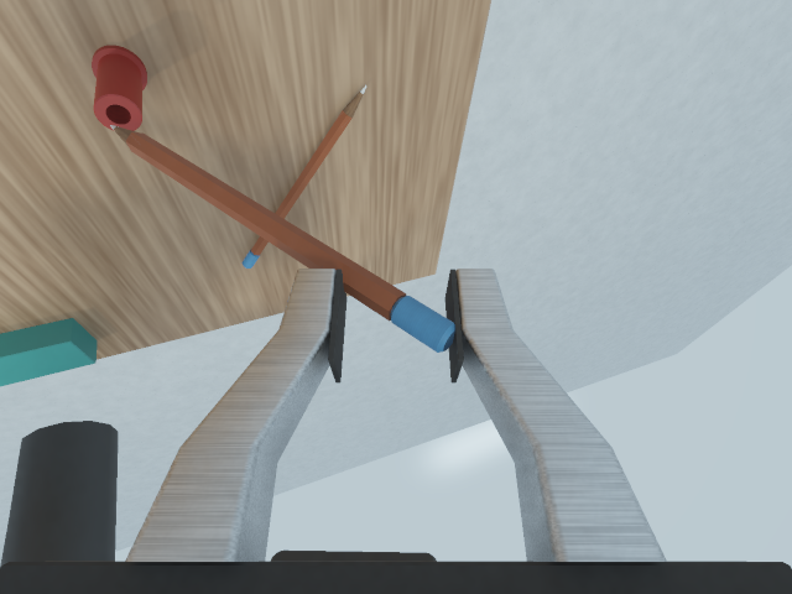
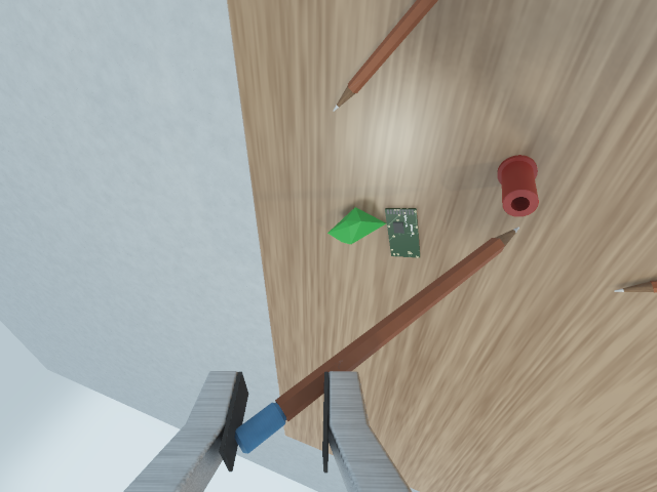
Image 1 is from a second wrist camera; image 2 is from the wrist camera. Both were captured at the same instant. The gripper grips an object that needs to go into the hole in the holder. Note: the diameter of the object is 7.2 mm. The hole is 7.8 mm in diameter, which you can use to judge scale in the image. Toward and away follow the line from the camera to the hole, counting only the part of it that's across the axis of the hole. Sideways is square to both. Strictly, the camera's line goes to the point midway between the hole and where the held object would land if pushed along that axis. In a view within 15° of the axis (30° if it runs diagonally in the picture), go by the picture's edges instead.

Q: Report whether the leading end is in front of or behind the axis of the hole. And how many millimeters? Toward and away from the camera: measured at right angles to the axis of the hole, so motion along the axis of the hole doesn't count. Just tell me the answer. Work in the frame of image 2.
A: behind, 3.8 mm
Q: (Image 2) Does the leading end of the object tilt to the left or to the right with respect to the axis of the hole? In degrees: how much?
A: right, 31 degrees
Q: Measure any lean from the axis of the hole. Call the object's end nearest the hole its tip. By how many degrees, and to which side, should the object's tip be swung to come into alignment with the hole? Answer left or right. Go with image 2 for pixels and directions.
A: 31 degrees, left
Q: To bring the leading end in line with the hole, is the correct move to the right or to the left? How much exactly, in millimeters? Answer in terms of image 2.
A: right, 1.6 mm
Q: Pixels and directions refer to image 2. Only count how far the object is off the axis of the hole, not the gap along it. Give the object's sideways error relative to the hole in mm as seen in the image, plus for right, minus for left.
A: -1.6 mm
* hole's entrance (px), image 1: [118, 114]
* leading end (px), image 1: [111, 125]
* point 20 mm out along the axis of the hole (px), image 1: [117, 146]
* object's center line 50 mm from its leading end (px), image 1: [196, 179]
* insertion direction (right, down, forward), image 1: [-0.33, -0.78, 0.53]
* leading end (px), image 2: [518, 227]
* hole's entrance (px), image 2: [520, 204]
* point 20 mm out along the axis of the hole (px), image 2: [522, 228]
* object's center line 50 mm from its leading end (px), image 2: [447, 282]
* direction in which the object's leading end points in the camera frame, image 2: [0.79, -0.45, 0.43]
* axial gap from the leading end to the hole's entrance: 14.0 mm
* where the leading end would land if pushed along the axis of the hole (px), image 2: [517, 211]
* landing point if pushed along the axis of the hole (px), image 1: [112, 104]
